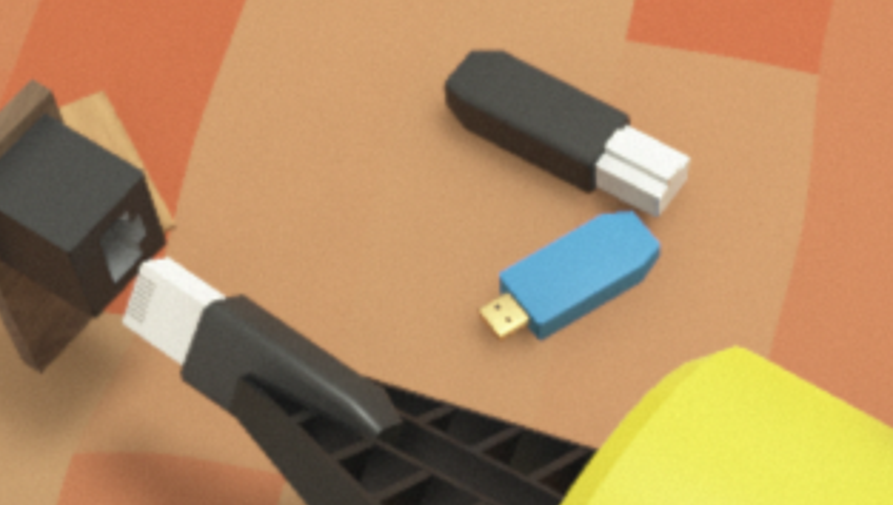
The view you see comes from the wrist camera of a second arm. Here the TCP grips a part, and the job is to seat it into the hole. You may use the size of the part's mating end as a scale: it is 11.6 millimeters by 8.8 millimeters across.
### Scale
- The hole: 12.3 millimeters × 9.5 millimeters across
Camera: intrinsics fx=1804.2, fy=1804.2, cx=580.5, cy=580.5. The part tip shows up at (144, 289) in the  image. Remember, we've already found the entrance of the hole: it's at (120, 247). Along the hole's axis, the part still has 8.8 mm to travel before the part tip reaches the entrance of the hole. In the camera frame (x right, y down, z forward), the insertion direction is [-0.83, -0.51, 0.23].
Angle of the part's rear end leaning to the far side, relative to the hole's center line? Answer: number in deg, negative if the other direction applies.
-1

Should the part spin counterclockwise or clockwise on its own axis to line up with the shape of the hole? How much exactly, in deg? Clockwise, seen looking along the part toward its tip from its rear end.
41 degrees counterclockwise

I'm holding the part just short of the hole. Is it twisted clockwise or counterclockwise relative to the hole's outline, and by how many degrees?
Clockwise, 41 degrees.

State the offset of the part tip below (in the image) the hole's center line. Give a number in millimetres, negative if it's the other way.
4.0

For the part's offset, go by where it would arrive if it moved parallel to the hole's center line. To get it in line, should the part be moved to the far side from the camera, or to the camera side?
To the far side from the camera, 1.5 mm.

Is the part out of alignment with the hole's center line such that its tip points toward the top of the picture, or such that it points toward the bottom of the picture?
up

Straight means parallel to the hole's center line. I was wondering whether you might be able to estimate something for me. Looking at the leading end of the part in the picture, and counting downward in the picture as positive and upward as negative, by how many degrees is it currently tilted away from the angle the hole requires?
-3°

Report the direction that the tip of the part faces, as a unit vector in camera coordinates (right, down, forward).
[-0.80, -0.55, 0.25]

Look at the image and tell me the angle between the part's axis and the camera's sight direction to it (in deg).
59

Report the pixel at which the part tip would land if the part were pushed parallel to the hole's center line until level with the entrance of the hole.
(104, 265)
